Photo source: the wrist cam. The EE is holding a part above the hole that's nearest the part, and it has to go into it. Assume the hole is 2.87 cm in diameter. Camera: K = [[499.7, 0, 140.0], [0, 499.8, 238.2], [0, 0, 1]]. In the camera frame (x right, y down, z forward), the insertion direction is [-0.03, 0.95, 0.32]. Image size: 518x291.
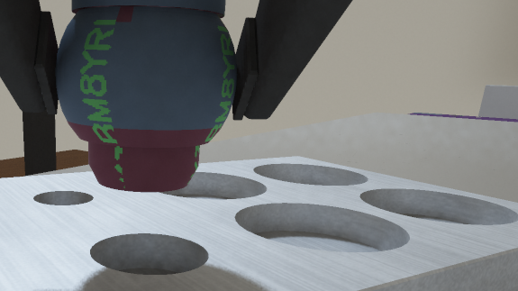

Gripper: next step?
Shift the part 2.1 mm right. Then guide it straight in.
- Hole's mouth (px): (149, 251)
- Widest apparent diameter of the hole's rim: 119 px
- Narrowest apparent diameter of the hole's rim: 41 px
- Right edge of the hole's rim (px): (208, 253)
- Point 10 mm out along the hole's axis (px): (150, 212)
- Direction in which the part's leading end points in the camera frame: [-0.03, 0.95, 0.32]
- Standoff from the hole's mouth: 17.2 mm
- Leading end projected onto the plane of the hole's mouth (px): (140, 251)
